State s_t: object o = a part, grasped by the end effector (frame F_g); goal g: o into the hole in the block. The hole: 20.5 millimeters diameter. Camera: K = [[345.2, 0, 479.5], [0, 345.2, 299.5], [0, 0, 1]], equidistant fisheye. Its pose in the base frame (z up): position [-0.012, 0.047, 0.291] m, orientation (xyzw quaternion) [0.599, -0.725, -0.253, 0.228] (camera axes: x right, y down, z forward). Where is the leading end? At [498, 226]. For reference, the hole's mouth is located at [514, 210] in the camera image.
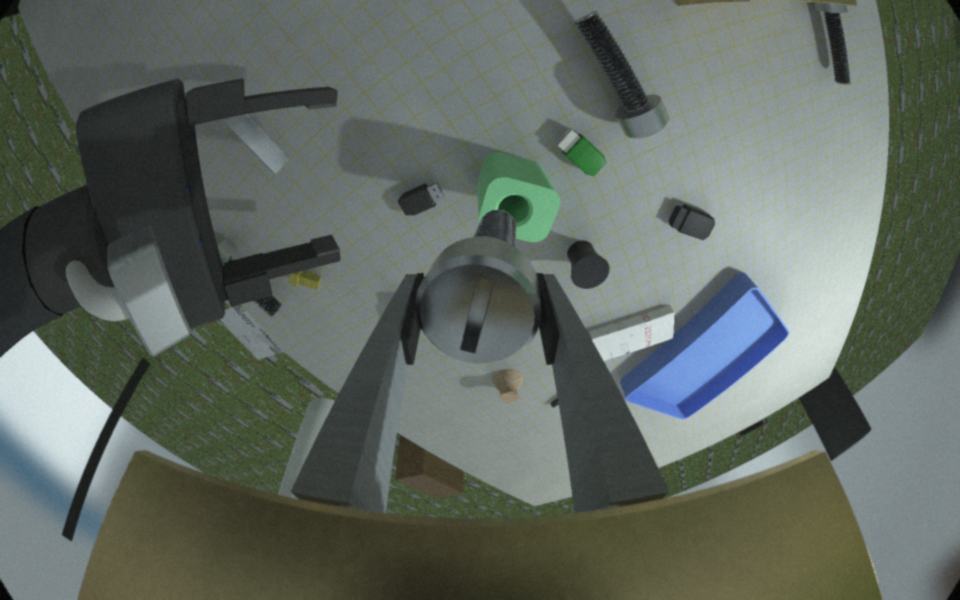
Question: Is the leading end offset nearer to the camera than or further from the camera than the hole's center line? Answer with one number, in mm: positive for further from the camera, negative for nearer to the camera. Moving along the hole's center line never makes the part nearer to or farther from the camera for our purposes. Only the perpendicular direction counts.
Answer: -10.0
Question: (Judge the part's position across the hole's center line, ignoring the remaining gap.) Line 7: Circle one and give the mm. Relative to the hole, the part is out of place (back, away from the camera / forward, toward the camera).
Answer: Forward, toward the camera, 10.0 mm
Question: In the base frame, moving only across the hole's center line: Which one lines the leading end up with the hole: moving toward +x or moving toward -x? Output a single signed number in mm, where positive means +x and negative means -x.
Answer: -9.4
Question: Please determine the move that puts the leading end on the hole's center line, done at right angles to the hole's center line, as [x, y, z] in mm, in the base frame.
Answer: [-9.4, -11.6, 0.0]
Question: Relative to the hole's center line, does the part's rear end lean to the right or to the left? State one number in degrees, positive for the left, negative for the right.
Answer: 6
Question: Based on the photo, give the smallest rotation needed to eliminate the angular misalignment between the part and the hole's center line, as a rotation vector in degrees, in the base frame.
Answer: [6, -12, 0]
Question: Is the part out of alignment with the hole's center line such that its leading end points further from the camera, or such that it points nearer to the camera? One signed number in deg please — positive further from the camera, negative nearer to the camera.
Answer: 12
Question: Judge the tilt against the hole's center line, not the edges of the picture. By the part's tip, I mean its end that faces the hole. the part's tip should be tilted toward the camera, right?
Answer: yes
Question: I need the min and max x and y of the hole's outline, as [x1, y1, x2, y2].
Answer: [498, 196, 530, 224]
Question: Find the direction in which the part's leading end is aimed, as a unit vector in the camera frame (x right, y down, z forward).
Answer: [0.12, -0.48, 0.87]
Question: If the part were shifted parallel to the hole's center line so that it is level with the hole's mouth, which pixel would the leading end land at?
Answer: [493, 200]
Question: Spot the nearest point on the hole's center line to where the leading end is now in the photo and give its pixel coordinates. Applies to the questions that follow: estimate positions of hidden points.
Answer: [521, 238]
